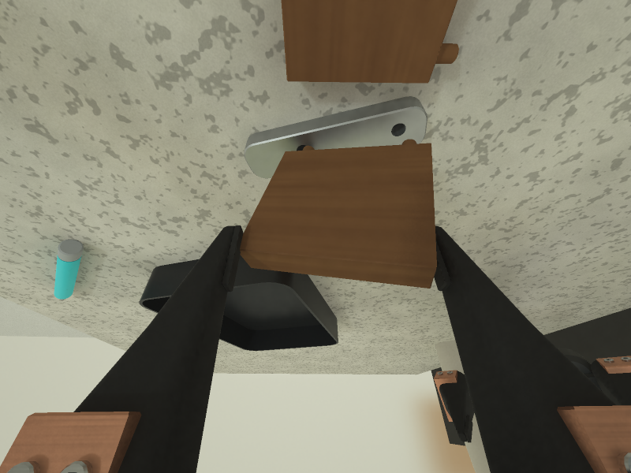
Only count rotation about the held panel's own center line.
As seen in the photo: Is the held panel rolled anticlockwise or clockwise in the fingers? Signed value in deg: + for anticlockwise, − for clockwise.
14

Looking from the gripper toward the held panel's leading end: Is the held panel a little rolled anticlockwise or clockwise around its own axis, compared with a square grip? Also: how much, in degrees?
anticlockwise, 14°

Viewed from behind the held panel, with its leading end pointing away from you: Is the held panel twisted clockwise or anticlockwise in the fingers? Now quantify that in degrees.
anticlockwise, 14°
